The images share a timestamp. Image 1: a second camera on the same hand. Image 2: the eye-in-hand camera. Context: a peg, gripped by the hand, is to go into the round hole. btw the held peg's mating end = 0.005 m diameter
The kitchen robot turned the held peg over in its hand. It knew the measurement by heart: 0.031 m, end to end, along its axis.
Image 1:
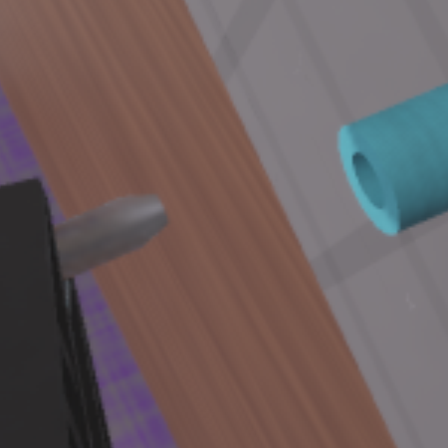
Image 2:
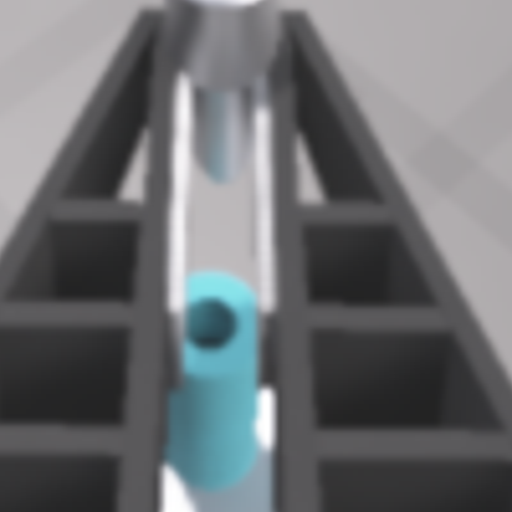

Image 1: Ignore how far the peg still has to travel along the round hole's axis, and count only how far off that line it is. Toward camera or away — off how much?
4.2 mm away from the camera.
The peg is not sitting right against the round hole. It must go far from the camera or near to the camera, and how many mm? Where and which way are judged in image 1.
Near to the camera, by 4.2 mm.
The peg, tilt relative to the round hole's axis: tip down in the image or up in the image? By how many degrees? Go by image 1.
Up, 1 degree
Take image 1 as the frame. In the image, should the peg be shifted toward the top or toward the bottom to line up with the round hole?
Toward the bottom
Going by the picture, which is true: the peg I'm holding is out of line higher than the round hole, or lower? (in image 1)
higher
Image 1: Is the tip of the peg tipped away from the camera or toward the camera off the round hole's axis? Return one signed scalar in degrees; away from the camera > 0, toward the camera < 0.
0
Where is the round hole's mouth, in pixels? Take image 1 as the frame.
(368, 180)
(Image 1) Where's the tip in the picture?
(161, 209)
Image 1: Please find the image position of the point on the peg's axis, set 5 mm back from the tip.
(111, 230)
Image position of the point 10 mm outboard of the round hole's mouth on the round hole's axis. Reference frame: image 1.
(266, 223)
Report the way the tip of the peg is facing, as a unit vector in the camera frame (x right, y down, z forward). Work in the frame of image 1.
[0.92, -0.38, 0.09]
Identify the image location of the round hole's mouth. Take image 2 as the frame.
(209, 323)
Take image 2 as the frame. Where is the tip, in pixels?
(223, 170)
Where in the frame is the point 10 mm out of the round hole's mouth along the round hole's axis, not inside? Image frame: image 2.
(209, 273)
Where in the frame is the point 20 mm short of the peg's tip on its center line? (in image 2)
(222, 39)
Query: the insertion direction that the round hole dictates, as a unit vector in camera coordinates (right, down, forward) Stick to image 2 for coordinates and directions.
[0.00, 0.64, 0.76]
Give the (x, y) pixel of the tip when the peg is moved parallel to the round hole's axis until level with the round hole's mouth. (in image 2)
(222, 263)
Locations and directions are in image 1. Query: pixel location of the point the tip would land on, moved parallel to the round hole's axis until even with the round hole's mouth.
(333, 137)
